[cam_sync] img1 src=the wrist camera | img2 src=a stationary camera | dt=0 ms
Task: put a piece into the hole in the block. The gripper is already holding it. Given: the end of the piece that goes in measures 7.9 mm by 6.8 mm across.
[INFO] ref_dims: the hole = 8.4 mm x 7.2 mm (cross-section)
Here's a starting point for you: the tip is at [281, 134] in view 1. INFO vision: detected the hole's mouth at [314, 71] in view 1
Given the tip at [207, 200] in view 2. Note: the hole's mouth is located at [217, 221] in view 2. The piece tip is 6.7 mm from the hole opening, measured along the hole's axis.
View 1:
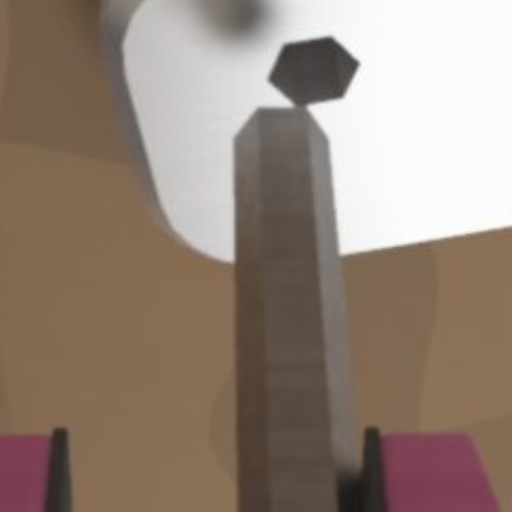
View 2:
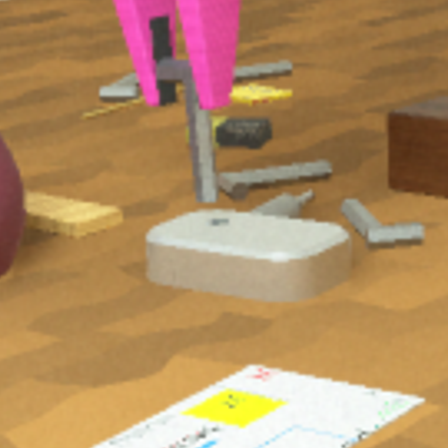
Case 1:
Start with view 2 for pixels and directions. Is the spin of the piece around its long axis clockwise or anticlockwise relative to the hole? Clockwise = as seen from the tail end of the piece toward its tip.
clockwise
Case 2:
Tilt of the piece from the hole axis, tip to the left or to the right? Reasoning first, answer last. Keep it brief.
Tip at [207, 200]
30 mm back along its center line: [198, 108]
If it were straight, that would be at [202, 108]
The difference has a component of 4.1 px to the left
At about 3.14 px/mm, that's 4.1 / 3.14 = 1.3 mm
Its tail end leans asin(1.3 / 30) = 2° that way, so its tip points to the right
=> right
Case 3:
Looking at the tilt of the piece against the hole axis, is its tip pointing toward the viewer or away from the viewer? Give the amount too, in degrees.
2° toward
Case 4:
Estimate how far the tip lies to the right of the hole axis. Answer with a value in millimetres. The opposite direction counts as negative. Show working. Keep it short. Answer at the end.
Tip at [207, 200], hole at [217, 221]
Gap along the axis ≈ 6.7 mm
Pushed straight in, it lands at [209, 220]
Its miss has a component of 8.7 px to the left
Scale that way ≈ 3.07 px/mm
Offset = 8.7 / 3.07 = 2.8 mm
=> -2.8
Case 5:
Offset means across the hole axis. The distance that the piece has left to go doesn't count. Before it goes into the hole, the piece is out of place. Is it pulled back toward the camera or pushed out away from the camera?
Pushed out
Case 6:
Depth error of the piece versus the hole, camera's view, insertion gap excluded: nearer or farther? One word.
farther
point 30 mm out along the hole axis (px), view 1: [362, 363]
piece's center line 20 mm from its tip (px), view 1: [291, 335]
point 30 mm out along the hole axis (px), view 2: [212, 130]
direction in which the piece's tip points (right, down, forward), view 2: [0.11, 0.93, 0.35]
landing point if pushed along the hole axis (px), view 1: [274, 79]
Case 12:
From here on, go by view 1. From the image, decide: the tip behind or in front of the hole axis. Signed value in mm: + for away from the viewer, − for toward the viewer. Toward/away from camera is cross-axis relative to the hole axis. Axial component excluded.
0.2
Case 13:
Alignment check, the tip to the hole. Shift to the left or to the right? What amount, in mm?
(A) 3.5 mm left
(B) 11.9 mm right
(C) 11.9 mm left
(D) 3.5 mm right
D
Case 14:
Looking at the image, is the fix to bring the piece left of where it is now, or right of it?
The fix is to bring it right.
